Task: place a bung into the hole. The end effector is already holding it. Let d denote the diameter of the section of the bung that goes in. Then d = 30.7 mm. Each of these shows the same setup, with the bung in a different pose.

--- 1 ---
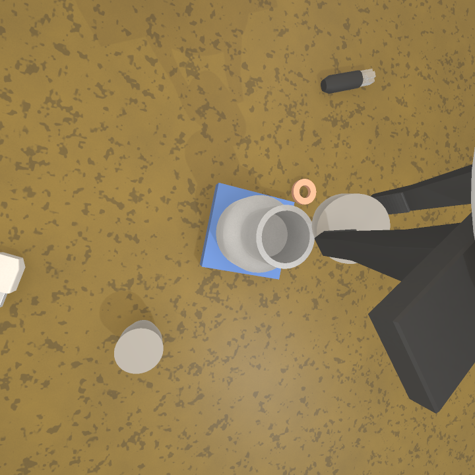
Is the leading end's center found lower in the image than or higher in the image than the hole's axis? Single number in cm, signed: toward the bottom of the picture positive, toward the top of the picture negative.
-1.10
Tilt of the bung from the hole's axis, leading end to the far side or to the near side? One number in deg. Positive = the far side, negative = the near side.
19
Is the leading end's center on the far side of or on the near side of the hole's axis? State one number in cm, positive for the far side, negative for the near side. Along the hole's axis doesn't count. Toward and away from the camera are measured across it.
2.26
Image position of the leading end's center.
[333, 219]
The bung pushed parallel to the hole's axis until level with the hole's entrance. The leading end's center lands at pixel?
[320, 219]
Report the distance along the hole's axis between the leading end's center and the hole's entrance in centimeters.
1.29 cm

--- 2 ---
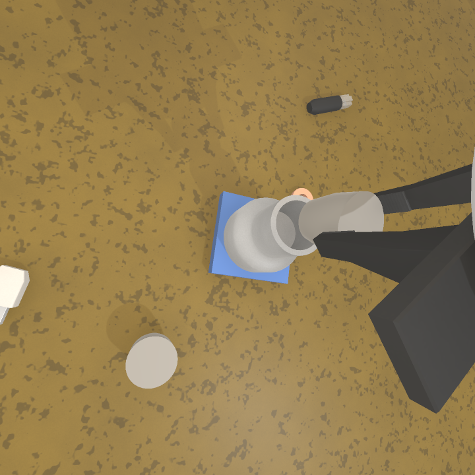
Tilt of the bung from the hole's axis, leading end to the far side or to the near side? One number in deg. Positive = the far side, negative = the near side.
-6
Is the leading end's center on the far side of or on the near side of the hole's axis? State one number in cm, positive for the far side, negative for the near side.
0.01
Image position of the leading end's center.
[314, 220]
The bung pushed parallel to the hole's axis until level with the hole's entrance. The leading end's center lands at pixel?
[298, 224]
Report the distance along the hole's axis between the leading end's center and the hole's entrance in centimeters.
1.62 cm

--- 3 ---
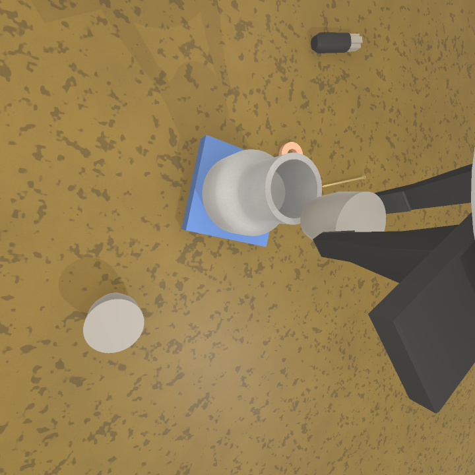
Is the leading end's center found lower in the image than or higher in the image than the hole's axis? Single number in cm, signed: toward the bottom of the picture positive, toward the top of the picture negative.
1.59
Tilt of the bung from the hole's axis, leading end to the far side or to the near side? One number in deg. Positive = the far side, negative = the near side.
1
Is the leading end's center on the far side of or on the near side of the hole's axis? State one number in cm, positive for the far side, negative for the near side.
1.40
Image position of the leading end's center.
[317, 217]
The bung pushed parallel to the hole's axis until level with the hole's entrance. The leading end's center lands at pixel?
[315, 217]
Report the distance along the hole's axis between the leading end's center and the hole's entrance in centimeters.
0.15 cm
